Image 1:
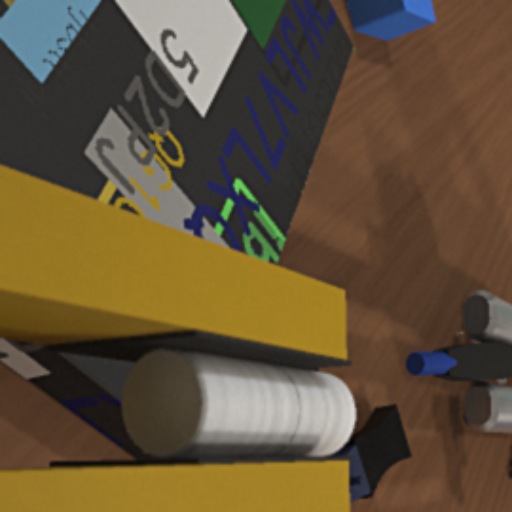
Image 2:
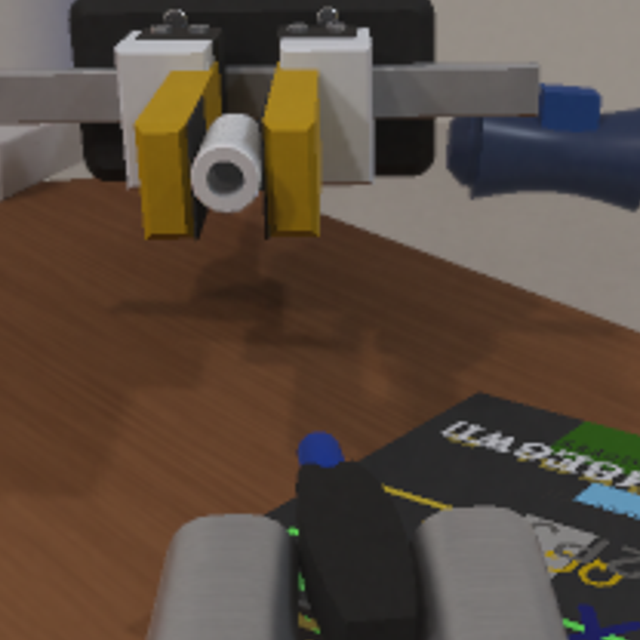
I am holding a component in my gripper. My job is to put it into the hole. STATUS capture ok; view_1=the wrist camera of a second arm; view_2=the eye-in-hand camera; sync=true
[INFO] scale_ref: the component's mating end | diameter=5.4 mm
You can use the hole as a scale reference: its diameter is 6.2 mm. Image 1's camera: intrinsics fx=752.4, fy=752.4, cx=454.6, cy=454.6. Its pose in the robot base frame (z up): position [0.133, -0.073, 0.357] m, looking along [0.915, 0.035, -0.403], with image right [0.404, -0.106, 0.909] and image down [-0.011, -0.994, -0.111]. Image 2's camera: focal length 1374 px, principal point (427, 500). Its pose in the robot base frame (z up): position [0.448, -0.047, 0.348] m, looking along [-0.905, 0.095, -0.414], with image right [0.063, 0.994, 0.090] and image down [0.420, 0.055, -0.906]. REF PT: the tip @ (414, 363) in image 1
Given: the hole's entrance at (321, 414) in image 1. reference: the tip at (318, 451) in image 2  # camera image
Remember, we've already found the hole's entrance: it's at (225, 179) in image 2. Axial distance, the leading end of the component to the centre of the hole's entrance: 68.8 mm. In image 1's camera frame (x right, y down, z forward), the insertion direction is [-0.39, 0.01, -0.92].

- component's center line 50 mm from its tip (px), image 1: (507, 361)
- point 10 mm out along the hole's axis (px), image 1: (358, 417)
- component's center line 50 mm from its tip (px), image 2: (370, 608)
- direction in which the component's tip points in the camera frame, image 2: [-0.17, -0.32, 0.93]
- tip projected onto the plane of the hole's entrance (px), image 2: (322, 290)
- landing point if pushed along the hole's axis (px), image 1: (207, 316)

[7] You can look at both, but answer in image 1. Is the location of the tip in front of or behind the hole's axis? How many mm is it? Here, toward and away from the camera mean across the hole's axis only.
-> behind, 21.7 mm

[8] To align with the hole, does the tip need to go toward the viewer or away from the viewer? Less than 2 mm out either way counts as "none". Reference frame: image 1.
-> toward

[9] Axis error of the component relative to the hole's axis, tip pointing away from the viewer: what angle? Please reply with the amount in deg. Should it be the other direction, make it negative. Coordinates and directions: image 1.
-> +5
